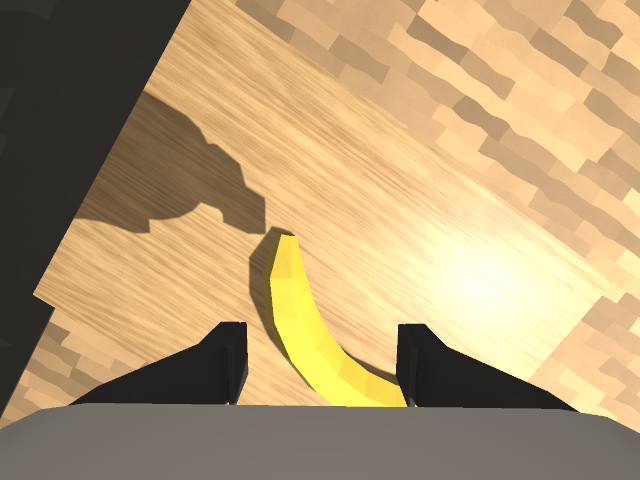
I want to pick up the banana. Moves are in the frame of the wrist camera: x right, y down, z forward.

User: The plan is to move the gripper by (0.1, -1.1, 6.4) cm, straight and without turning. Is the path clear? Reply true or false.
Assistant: true

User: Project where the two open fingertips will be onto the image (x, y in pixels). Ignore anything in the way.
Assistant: (273, 291) and (371, 292)

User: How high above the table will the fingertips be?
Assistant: 4.2 cm

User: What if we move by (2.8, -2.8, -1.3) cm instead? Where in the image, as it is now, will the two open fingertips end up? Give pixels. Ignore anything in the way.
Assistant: (321, 276) and (488, 278)

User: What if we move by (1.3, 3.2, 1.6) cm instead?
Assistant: (285, 411) and (417, 412)

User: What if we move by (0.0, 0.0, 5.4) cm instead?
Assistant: (270, 314) and (373, 315)
